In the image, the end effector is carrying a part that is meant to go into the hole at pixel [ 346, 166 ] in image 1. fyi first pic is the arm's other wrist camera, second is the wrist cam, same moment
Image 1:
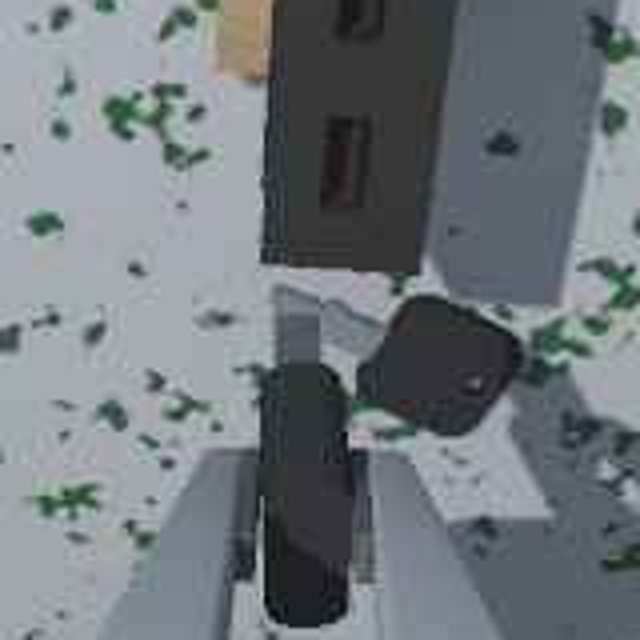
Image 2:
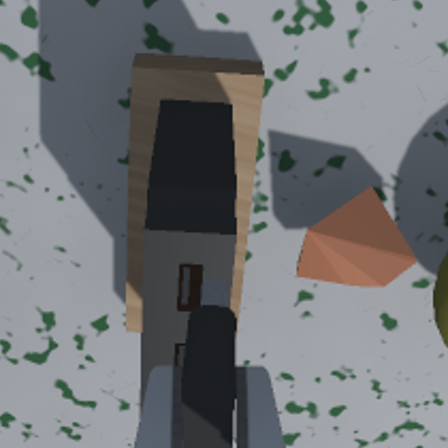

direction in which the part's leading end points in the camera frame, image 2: [0.02, -0.42, 0.91]

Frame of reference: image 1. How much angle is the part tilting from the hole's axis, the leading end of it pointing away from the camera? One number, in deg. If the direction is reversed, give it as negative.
-1.0
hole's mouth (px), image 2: (189, 288)
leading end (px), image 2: (215, 305)
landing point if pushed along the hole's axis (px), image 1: (298, 250)
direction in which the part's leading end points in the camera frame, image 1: [-0.02, -0.64, 0.77]
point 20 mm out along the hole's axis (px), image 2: (187, 349)
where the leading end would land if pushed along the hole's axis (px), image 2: (214, 243)
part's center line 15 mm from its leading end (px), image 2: (211, 358)
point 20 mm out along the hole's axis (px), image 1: (349, 263)

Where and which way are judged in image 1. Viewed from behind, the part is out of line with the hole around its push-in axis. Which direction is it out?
Counterclockwise

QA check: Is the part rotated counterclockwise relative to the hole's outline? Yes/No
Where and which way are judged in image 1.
Yes

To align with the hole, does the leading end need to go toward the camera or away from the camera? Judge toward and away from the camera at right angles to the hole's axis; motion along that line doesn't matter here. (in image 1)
toward

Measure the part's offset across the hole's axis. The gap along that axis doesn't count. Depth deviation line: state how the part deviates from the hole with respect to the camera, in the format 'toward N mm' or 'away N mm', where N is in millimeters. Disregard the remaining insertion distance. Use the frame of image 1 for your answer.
away 11.2 mm
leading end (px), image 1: (296, 358)
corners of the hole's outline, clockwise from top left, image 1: (328, 115), (373, 118), (363, 215), (319, 212)
